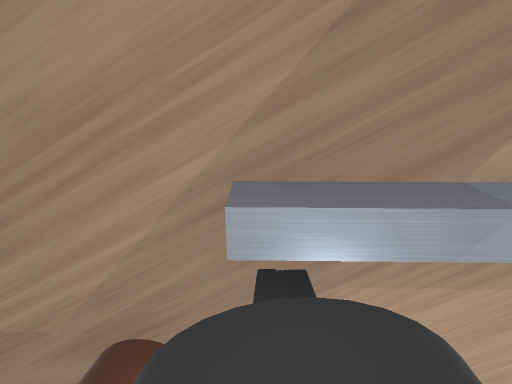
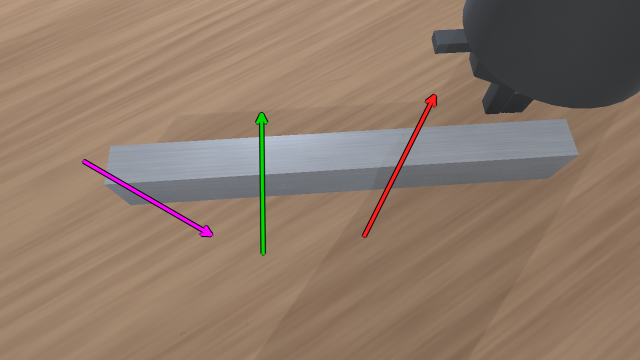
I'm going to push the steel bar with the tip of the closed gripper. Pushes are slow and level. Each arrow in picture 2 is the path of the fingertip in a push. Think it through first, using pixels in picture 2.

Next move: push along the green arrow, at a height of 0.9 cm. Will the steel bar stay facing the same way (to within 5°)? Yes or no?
Center of mass: (341, 163)
Path: (263, 253) to (261, 114)
Looking along the push, its line passes 4.3 cm left of the center of mass.
Pushing on the left turns it clockwise.
Answer: No
